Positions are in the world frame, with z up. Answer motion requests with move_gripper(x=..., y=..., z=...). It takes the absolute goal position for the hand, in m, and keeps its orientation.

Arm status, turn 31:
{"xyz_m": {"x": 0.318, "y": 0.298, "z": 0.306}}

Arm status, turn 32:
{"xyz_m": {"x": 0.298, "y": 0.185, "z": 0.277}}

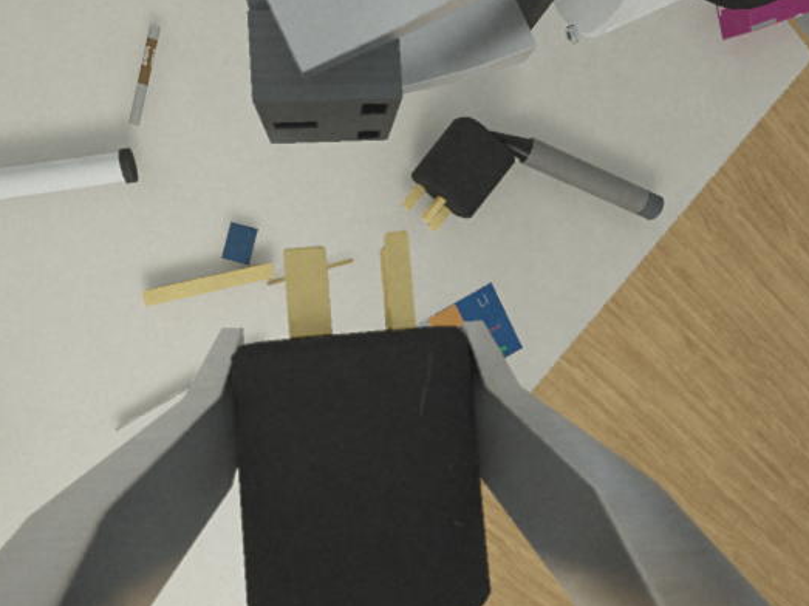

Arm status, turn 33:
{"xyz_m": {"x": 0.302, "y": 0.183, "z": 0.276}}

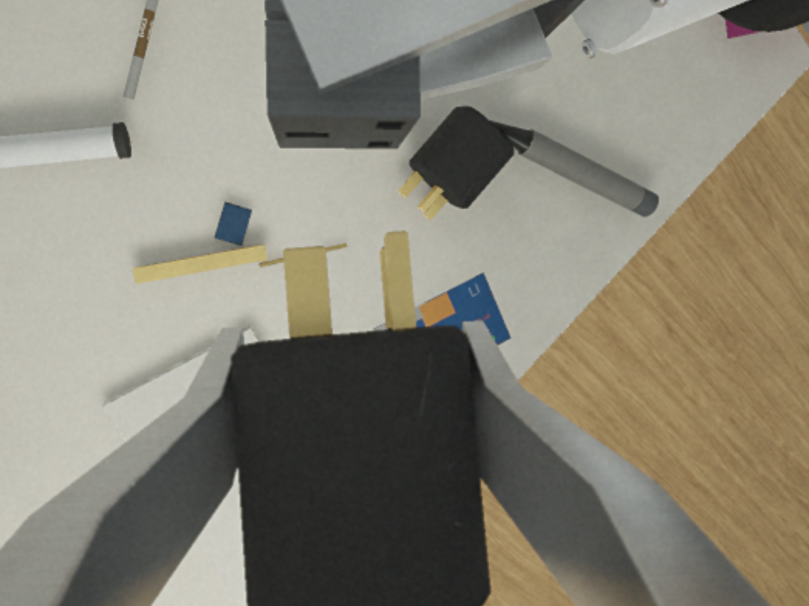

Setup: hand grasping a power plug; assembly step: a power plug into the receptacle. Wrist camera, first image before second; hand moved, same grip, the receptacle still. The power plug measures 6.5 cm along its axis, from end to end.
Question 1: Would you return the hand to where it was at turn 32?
move_gripper(x=0.298, y=0.185, z=0.277)
